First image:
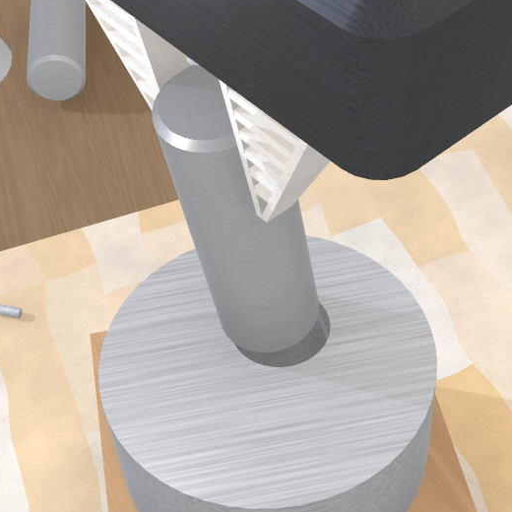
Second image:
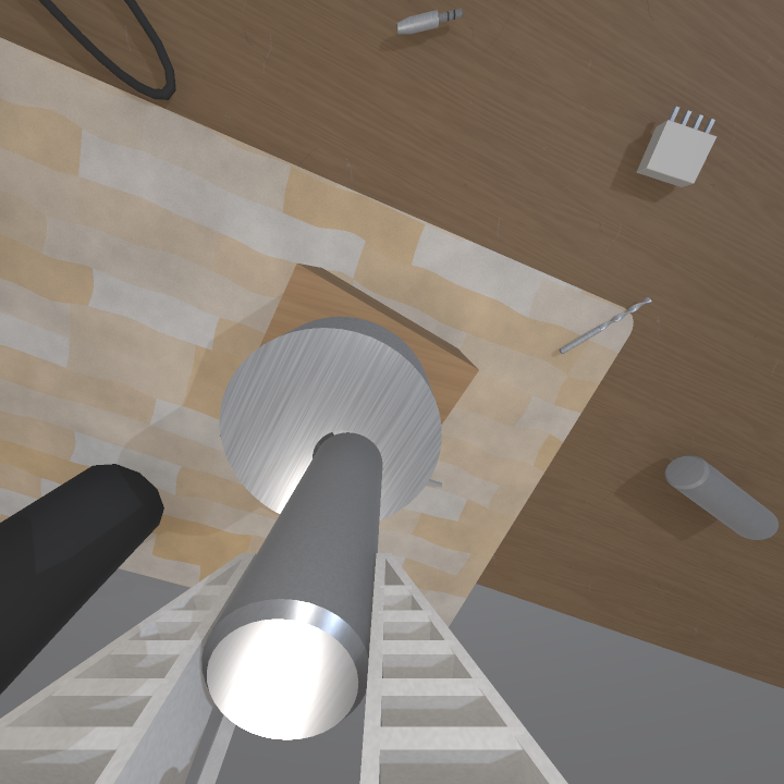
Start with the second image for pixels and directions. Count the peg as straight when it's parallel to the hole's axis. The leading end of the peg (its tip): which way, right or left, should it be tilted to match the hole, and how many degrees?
Left, 2°
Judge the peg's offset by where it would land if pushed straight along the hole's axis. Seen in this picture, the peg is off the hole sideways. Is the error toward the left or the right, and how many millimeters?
Toward the right, 2.3 mm
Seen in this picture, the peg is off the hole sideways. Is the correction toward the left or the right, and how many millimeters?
Toward the left, 2.3 mm
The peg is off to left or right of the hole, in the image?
Right
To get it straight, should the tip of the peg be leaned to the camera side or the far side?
Lean it 7° to the camera side.
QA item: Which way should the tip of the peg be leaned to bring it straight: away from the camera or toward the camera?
The tip should be leaned 7° toward the camera.
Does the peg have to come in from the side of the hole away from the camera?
No
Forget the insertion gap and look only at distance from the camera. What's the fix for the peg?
Move it away from the camera.
